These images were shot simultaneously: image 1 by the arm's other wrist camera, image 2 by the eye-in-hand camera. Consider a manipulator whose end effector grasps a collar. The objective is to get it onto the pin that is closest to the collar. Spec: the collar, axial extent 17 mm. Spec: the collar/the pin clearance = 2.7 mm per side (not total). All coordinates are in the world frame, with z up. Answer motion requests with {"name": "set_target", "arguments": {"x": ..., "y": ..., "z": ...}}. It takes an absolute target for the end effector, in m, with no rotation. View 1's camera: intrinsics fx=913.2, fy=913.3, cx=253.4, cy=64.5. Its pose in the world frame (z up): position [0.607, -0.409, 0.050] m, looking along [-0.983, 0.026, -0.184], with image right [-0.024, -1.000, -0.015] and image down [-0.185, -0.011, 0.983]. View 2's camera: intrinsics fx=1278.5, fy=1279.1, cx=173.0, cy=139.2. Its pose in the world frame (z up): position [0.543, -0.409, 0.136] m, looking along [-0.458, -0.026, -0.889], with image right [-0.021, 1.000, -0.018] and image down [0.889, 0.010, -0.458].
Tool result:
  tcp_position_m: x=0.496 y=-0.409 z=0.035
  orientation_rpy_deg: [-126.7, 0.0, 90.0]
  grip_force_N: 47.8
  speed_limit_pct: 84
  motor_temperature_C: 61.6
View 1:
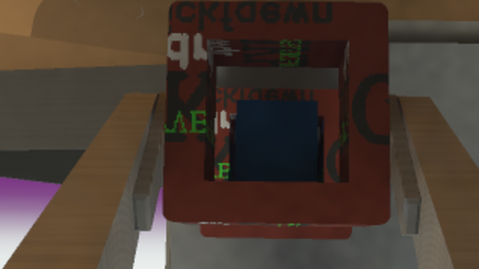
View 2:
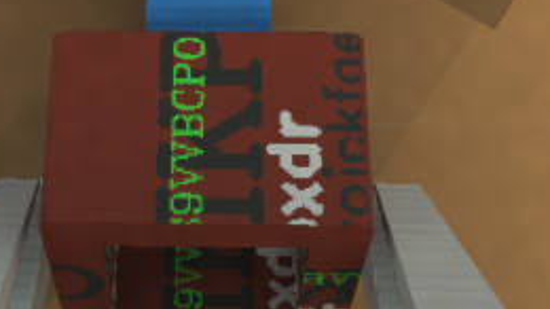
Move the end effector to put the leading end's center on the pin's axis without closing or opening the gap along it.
{"name": "set_target", "arguments": {"x": 0.496, "y": -0.409, "z": 0.037}}
